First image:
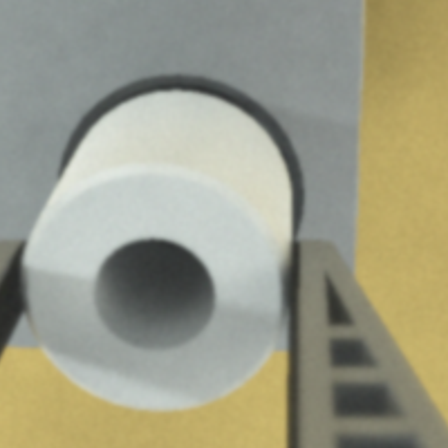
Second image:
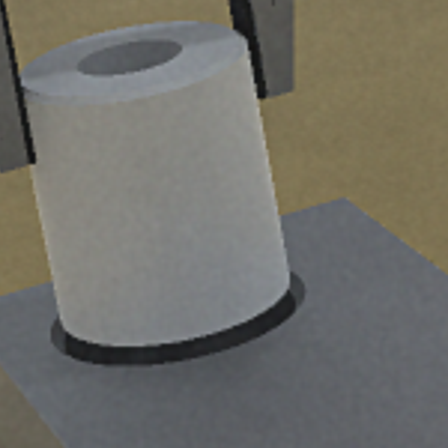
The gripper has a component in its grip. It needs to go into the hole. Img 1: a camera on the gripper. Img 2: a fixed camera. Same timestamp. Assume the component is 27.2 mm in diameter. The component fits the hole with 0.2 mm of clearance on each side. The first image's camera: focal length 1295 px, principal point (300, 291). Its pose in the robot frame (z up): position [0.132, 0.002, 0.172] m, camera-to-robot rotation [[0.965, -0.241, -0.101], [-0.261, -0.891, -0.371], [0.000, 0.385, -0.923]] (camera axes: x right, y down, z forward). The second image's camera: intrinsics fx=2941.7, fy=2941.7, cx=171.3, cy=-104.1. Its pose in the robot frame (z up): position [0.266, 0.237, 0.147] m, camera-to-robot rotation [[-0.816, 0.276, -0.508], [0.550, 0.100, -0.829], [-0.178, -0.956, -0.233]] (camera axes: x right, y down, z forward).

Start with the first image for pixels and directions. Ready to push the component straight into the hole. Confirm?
Yes. It's lined up and straight, so slide it straight in.
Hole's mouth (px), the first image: (181, 196)
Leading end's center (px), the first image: (179, 200)
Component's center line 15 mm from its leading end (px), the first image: (168, 243)
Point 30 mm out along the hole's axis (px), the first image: (156, 289)
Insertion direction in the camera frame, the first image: [0.00, -0.38, 0.92]
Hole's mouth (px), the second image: (177, 311)
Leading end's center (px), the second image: (175, 297)
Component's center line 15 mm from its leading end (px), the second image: (152, 177)
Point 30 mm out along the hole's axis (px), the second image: (131, 69)
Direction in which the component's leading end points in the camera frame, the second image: [0.18, 0.96, 0.23]
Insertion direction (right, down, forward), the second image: [0.18, 0.96, 0.23]
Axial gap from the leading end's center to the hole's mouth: 2 mm
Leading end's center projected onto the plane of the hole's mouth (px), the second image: (177, 310)
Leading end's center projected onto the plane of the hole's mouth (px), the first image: (181, 196)
